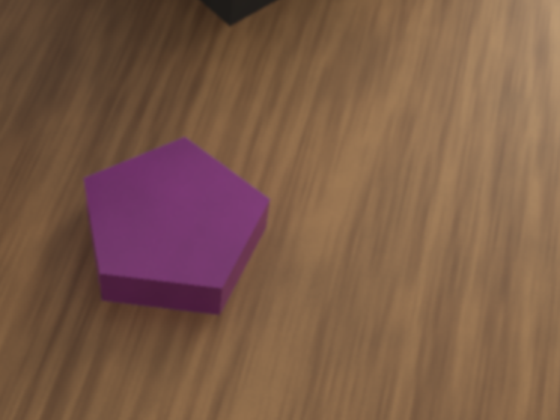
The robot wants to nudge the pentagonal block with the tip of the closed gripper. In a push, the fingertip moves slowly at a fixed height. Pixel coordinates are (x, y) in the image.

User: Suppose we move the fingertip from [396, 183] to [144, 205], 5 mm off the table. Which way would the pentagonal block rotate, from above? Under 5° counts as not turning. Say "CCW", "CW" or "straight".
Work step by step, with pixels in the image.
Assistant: In the image, it goes mostly left.
The center of mass is at [171, 227]. Projected to the push's height, it's at [171, 232].
The push's line passes above the center of mass.
Pushing left, above the center of mass, turns it counterclockwise.
Answer: CCW
